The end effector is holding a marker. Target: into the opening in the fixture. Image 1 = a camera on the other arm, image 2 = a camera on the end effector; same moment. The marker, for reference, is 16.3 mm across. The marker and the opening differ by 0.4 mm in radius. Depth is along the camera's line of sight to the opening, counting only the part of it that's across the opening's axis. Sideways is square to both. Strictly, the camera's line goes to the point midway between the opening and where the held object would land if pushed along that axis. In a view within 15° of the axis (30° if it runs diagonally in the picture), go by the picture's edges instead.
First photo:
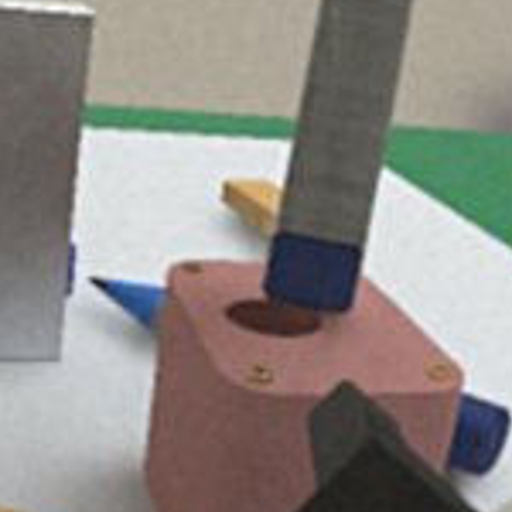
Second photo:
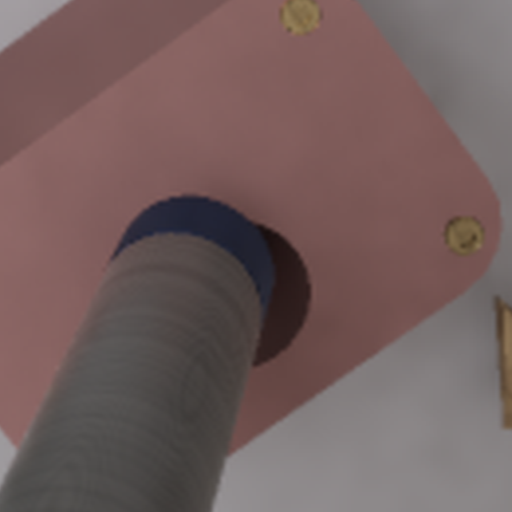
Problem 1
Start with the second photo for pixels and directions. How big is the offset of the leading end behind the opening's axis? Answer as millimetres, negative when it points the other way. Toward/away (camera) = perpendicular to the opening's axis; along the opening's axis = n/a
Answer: -5
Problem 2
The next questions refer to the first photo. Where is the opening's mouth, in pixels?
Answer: (273,317)
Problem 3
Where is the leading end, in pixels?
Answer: (305,304)
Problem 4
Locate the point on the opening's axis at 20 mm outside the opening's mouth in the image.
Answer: (290,206)
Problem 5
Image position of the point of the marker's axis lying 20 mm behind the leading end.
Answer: (329,190)
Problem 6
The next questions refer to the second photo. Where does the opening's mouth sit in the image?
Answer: (230,296)
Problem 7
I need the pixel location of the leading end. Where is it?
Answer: (195,266)
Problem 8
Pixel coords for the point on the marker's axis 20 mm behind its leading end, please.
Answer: (166,344)
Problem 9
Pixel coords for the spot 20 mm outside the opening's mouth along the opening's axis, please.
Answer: (261,373)
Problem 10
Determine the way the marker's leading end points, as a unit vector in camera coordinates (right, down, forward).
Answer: [0.25, -0.22, 0.94]
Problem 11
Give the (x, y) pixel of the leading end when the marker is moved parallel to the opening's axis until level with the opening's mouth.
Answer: (192,259)
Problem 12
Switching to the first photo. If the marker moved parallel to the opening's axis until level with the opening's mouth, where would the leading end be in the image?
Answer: (303,316)
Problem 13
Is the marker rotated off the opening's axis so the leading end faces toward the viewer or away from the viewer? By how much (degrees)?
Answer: 15° toward
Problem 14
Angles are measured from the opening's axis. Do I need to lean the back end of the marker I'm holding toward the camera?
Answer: Yes.
